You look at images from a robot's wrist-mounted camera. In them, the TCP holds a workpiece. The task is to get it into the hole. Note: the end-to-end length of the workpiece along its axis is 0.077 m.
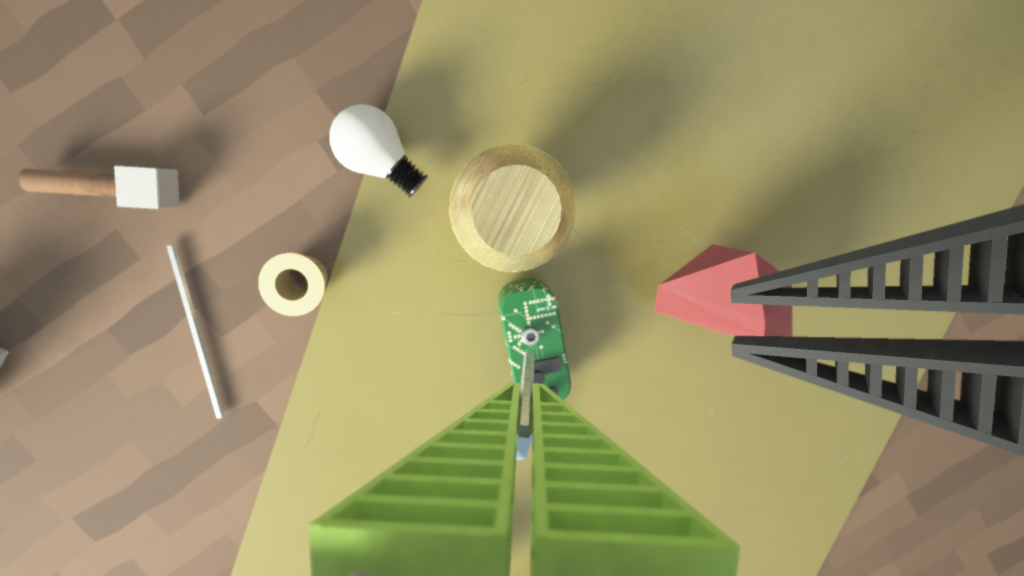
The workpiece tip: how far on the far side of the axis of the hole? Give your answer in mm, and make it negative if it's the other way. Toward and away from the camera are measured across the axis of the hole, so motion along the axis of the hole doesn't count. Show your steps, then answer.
Tip at (529, 354), hole at (531, 337)
Gap along the axis ≈ 26.7 mm
Pushed straight in, it lands at (521, 333)
Its miss has a component of 6.6 px to the near side
Scale that way ≈ 2.43 px/mm
Offset = 6.6 / 2.43 = 2.7 mm
=> -2.7

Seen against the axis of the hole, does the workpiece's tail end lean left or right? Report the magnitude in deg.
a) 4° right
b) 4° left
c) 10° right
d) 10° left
b

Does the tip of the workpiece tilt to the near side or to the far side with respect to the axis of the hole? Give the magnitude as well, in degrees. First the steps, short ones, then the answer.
Tip at (529, 354)
50 mm back along its center line: (526, 395)
If it were straight, that would be at (550, 416)
The difference has a component of 27.3 px to the near side
At about 3.68 px/mm, that's 27.3 / 3.68 = 7.4 mm
Its tail end leans asin(7.4 / 50) = 9° that way, so its tip points to the far side
=> 9° to the far side

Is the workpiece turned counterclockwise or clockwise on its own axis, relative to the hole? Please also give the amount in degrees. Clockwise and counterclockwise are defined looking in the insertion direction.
Unclear from this view: somewhere between 23° clockwise and 6° counterclockwise. I'd look again from closer, or from another side.

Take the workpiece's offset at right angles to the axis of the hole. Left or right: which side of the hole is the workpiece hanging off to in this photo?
left

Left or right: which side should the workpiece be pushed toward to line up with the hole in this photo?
right

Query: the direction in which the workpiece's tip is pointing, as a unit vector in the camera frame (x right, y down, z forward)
[0.05, -0.08, 1.00]

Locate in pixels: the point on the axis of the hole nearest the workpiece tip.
(539, 358)
